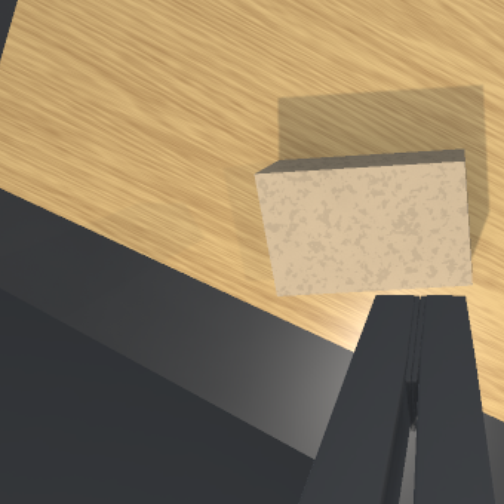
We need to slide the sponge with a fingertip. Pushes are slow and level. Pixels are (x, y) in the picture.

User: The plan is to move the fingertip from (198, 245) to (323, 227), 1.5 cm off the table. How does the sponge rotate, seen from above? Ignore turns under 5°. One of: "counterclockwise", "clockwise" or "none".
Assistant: none
